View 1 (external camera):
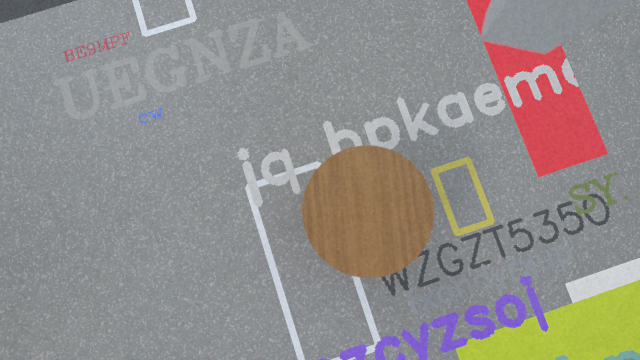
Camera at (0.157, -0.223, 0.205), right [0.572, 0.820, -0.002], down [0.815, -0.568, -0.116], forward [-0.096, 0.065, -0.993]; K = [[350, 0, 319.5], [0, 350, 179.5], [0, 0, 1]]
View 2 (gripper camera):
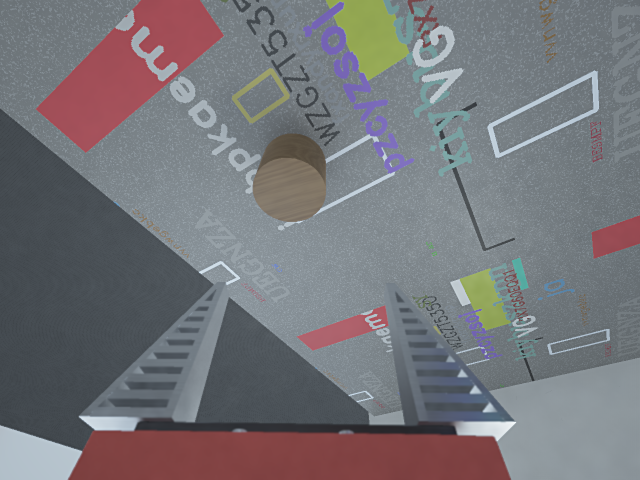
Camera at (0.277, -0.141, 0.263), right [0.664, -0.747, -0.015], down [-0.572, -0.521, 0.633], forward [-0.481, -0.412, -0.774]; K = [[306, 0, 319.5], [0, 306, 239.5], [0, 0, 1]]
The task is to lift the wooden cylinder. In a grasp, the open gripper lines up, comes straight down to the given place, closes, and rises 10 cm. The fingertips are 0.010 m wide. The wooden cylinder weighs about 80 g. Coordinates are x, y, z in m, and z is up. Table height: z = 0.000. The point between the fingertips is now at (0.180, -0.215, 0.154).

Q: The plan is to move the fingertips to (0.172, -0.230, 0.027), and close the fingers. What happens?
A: A finger hits the wooden cylinder on the way in.

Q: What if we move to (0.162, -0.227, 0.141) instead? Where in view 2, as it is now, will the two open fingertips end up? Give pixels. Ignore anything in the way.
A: (234, 295) and (370, 296)

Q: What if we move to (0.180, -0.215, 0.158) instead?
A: (225, 293) and (385, 294)
